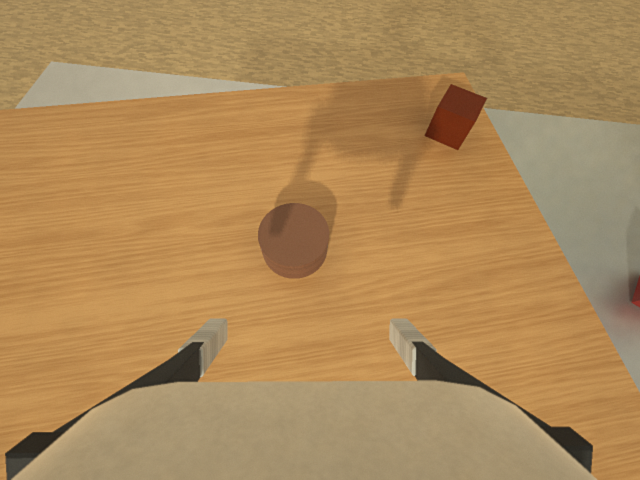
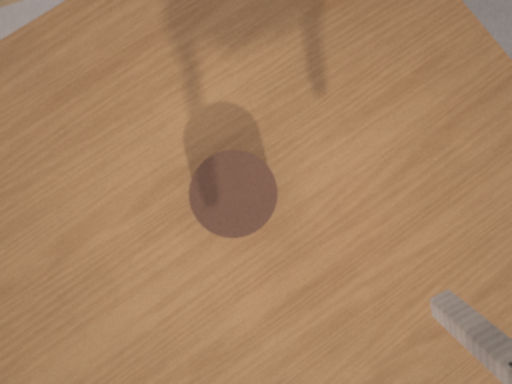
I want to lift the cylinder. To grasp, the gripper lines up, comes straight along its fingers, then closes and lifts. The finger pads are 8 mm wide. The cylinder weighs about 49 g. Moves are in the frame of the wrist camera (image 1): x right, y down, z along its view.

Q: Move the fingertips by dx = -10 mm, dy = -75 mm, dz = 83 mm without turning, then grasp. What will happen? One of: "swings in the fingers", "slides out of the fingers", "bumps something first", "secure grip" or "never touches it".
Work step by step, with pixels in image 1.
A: Open fingertips: [248, 192] and [350, 193]
Their height above the table: 38 mm
Way in: clear.
Between the pads: nothing. They close 21 mm to the side of it.
Answer: never touches it

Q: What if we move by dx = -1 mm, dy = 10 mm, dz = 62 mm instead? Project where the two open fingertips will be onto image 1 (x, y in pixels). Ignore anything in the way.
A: [254, 317] and [366, 317]

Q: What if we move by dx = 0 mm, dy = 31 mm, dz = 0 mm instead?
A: [227, 398] and [389, 397]
